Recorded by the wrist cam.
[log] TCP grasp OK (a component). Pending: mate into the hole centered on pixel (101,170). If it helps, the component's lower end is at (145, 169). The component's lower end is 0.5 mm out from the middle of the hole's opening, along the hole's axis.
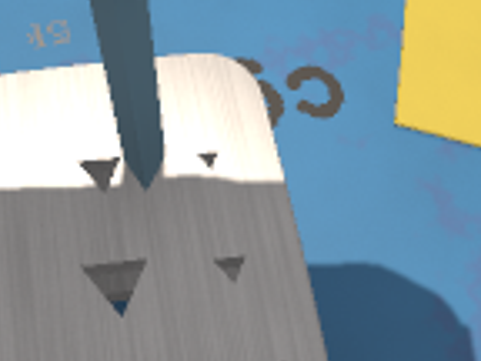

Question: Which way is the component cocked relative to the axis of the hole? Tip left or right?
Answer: Right
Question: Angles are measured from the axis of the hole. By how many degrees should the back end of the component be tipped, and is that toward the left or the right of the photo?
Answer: 6°, toward the right.
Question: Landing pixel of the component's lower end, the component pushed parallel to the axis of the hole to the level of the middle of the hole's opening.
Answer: (145, 170)
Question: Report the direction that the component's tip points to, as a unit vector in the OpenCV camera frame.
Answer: [0.14, 0.39, 0.91]
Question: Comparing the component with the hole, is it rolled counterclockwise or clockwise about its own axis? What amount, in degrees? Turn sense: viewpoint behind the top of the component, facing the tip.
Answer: Clockwise, 6°
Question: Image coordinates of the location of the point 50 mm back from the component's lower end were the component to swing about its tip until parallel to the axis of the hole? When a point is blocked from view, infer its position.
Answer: (154, 4)
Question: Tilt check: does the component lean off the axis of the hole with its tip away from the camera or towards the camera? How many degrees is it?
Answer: Away, 4°
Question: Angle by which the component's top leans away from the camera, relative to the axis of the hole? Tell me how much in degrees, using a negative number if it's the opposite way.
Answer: -4
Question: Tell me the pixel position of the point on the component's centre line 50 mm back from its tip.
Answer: (121, 23)
